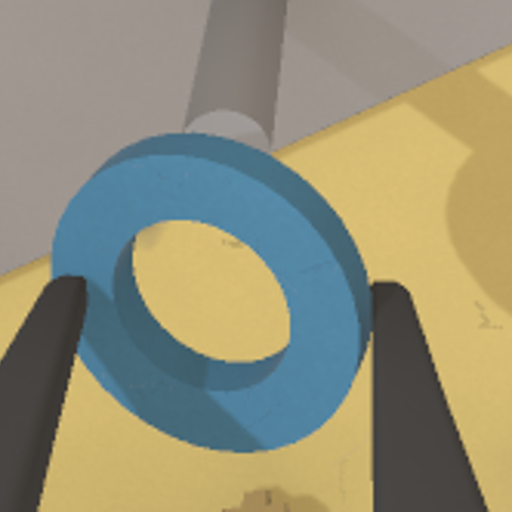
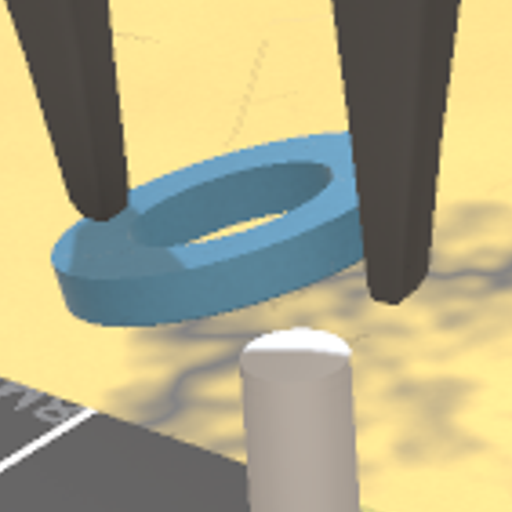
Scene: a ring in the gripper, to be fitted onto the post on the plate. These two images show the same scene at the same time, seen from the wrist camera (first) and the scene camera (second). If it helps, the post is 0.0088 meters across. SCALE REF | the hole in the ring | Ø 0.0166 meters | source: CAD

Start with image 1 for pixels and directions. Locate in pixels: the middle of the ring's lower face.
[217, 279]
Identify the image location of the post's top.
[225, 151]
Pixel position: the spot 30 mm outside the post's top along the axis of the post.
[190, 359]
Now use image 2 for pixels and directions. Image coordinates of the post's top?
[294, 355]
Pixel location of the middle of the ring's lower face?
[245, 252]
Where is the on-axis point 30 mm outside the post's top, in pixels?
[271, 16]
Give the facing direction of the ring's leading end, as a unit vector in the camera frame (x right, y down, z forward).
[0.25, 0.92, 0.29]
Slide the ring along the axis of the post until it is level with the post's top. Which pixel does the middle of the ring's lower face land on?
[255, 386]
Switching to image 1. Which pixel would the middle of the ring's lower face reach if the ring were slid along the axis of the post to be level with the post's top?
[229, 203]
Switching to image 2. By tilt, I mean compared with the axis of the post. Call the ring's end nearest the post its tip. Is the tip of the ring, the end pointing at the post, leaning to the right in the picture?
Yes
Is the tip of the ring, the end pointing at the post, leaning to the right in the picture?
Yes
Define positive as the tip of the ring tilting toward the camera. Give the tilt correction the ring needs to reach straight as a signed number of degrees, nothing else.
-11
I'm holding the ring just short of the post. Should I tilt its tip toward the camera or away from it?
Away from the camera.
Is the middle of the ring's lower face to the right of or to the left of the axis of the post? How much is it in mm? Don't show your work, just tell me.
Left, 3.3 mm
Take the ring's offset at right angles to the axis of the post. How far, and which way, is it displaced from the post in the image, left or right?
3.3 mm left
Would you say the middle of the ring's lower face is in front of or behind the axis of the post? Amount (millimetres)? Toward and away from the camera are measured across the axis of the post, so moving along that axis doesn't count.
In front, 4.6 mm
